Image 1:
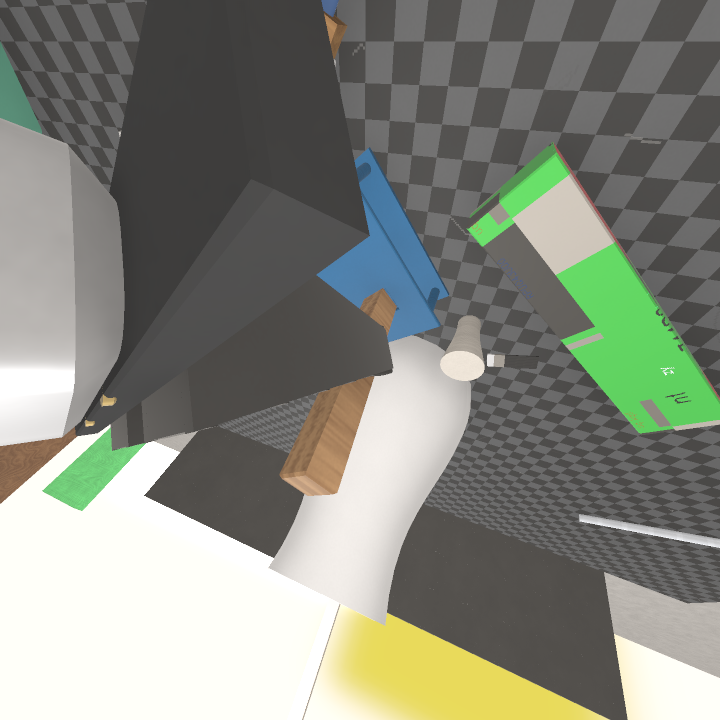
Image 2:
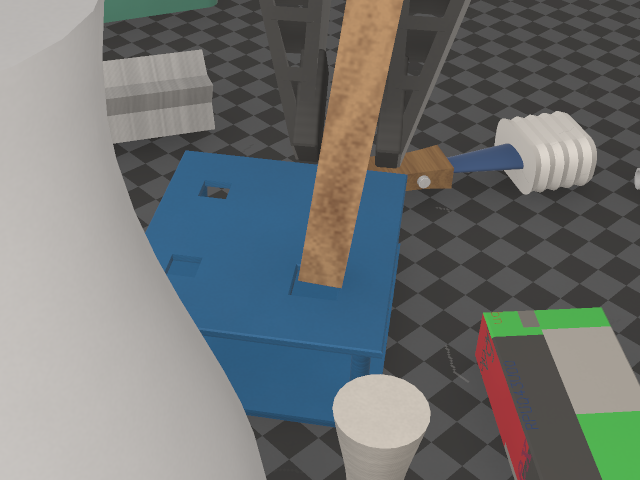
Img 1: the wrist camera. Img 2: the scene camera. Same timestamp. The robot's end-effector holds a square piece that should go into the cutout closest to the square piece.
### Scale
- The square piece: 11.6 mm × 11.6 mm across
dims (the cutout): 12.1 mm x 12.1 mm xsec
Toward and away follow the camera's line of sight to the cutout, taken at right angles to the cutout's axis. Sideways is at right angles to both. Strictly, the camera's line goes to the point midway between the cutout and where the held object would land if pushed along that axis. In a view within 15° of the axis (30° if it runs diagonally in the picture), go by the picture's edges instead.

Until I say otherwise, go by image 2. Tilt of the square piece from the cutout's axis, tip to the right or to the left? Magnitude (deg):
Left, 6°
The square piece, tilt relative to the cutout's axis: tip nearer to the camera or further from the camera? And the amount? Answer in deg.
Further, 1°
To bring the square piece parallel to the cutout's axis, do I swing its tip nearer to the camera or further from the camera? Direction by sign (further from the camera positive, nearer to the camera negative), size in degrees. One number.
-1
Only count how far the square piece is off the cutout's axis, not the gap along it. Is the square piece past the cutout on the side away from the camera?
Yes
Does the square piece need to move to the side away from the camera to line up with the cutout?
No
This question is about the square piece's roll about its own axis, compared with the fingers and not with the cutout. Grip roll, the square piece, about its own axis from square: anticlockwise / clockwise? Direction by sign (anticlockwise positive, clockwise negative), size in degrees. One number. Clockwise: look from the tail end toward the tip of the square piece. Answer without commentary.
0
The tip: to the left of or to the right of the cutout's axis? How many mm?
Right, 1 mm
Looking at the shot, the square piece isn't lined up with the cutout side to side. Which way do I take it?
Left
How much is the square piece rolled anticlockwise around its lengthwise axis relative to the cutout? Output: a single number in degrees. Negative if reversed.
3
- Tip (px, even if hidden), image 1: [380, 301]
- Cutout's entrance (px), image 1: [382, 303]
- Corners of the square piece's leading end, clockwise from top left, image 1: [366, 298], [382, 289], [394, 305], [378, 313]
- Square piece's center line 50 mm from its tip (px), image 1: [352, 373]
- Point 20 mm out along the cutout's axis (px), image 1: [369, 328]
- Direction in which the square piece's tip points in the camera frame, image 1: [0.25, -0.68, 0.69]
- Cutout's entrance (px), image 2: [316, 281]
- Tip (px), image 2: [321, 272]
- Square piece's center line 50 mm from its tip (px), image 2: [352, 112]
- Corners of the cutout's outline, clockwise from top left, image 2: [297, 264], [341, 270], [335, 299], [289, 293]
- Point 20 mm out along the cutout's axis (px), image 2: [318, 221]
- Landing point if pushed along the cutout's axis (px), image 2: [321, 277]
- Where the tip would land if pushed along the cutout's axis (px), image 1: [381, 299]
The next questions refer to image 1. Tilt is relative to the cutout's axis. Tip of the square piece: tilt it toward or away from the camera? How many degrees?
Toward, 5°
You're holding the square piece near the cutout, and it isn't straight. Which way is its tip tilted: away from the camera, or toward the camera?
away
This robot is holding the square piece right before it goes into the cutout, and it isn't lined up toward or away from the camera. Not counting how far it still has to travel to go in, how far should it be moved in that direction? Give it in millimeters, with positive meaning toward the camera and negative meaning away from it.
-2 mm
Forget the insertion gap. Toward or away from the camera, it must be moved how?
Away from the camera
